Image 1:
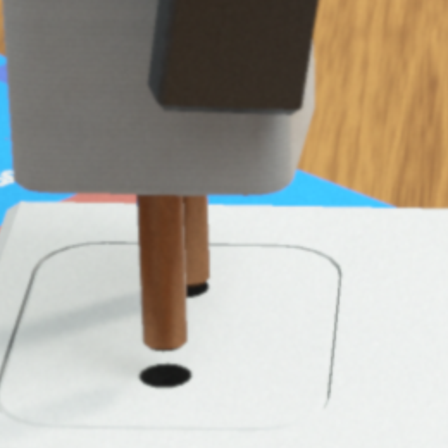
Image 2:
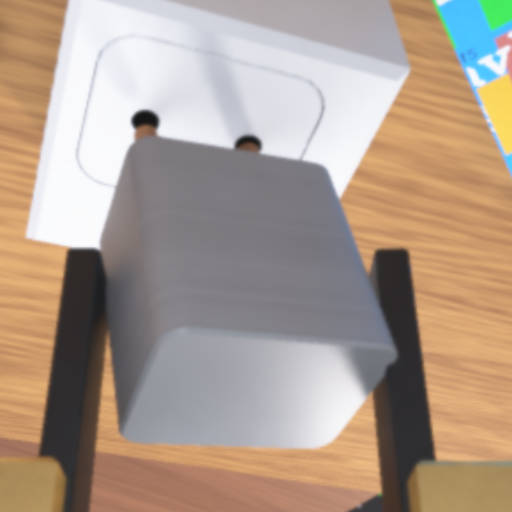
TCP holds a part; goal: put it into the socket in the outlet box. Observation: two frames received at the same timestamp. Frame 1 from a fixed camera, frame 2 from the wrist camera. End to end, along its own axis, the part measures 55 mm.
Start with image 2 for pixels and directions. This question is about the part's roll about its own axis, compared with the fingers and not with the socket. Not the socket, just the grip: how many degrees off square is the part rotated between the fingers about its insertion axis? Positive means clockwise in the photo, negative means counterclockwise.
20°

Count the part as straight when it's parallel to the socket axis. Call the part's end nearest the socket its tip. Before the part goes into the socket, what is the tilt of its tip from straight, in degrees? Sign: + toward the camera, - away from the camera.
+2°

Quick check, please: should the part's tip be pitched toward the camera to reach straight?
No

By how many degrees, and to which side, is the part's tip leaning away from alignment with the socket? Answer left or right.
8 degrees, left

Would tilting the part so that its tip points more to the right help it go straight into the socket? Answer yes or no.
yes
